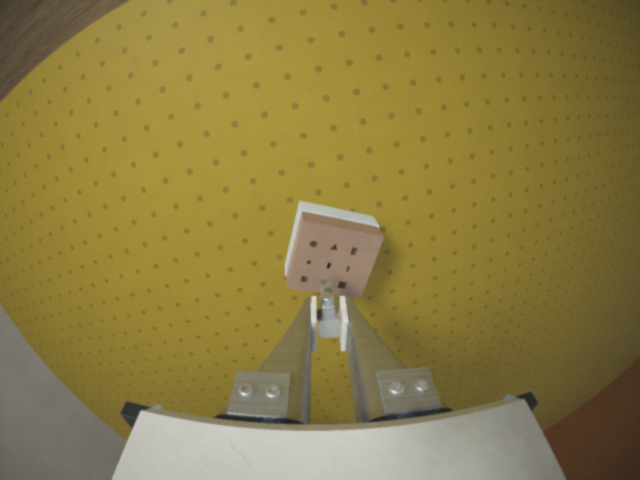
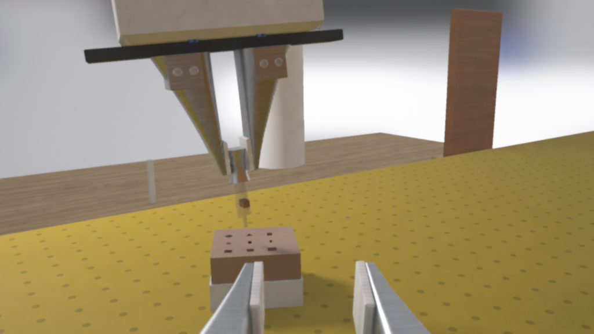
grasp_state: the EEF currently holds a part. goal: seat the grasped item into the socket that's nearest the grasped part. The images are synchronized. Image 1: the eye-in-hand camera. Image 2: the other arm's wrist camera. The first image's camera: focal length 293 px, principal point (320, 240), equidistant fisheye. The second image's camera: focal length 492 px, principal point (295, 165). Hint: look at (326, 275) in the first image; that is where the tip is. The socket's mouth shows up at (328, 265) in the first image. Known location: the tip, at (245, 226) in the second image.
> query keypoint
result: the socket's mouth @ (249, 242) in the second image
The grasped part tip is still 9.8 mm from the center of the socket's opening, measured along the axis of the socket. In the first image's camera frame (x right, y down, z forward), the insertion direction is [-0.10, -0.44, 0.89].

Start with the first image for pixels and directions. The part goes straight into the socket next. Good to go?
Not yet. Tilt the part's tail end 4.2 deg right and 2.9 deg away from the camera, pivoting on its tip. Roll it 21.3 deg clockwise, as seen from its tail end. Move the part 0.23 cm right. Then push it straight in.
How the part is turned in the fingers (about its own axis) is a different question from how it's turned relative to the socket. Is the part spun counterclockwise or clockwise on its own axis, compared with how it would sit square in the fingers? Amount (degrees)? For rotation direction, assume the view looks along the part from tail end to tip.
Unclear from this view: somewhere between 3.0 deg clockwise and 40.0 deg counterclockwise. I'd look again from closer, or from another side.
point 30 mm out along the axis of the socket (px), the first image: (336, 296)
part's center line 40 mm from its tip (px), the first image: (330, 321)
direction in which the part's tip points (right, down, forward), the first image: [-0.01, -0.41, 0.91]
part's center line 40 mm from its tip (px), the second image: (236, 157)
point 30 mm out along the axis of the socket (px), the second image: (248, 191)
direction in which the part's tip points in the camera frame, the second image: [0.10, 0.97, 0.20]
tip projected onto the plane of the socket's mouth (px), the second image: (246, 243)
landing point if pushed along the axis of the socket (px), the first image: (324, 266)
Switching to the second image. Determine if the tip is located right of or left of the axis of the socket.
left
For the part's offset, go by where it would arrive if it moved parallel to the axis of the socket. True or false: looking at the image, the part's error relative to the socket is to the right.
False
